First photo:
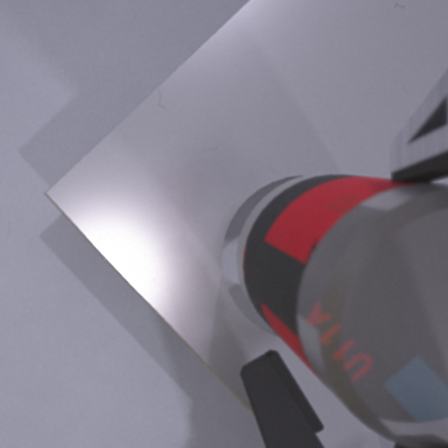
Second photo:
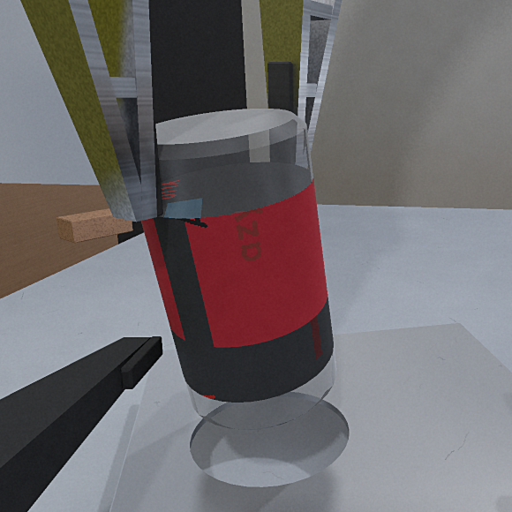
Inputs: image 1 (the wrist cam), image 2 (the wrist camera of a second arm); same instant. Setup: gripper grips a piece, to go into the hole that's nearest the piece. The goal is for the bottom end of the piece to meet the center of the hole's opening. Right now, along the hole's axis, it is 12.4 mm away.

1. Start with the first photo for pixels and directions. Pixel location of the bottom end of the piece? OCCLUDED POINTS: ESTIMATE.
(317, 255)
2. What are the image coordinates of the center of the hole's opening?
(305, 258)
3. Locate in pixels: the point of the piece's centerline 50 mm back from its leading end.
(428, 310)
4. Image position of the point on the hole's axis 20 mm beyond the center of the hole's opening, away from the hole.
(335, 255)
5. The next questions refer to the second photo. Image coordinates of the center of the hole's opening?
(270, 432)
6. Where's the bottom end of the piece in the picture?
(265, 383)
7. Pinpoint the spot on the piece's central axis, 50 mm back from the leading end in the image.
(224, 174)
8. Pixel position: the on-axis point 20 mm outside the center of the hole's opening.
(267, 355)
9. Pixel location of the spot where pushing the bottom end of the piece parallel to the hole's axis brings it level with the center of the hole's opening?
(267, 430)
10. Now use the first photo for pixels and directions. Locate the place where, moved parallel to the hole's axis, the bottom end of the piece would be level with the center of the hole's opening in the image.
(300, 257)
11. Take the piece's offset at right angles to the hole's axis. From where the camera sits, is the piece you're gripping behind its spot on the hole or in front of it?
In front
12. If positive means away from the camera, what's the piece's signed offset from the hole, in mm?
-1.2 mm
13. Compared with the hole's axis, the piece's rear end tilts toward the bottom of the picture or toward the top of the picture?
down
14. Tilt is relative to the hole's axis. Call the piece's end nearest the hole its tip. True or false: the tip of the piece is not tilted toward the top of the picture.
False
